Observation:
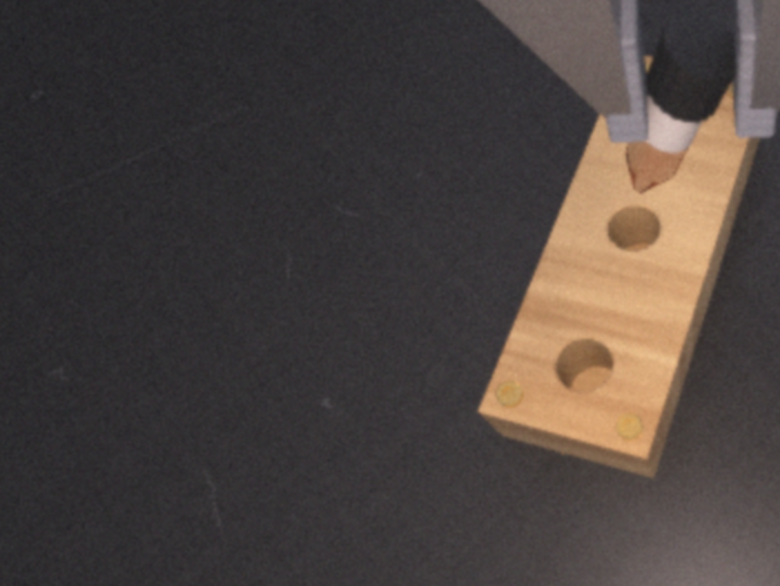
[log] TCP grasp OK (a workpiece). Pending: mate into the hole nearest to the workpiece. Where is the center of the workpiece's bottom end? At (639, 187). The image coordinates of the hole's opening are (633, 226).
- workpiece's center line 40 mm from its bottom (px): (700, 50)
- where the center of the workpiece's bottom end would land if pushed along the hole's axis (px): (645, 224)
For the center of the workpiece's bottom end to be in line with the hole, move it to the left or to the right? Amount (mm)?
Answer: left, 3 mm
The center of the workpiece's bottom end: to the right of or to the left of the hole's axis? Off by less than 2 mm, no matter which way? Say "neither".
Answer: right
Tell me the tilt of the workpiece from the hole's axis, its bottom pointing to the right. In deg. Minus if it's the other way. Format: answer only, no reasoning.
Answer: -20.5
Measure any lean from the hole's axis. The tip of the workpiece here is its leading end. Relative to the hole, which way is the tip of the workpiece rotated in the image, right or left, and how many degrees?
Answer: Left, 20.5 degrees
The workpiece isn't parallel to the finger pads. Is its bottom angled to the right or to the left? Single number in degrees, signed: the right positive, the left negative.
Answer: -20.7
